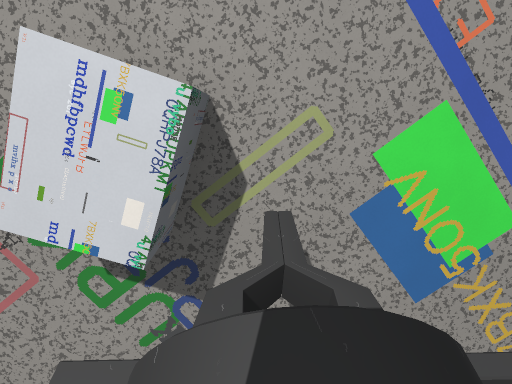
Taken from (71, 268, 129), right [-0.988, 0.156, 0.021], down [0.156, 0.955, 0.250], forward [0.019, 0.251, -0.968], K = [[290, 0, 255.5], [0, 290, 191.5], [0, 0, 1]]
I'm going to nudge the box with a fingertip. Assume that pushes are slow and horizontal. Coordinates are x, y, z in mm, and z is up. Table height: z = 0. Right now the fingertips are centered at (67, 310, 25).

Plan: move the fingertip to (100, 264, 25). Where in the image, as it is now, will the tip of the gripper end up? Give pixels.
(165, 119)

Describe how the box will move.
It slides, and turns counterclockwise by about 20° (seen from above).
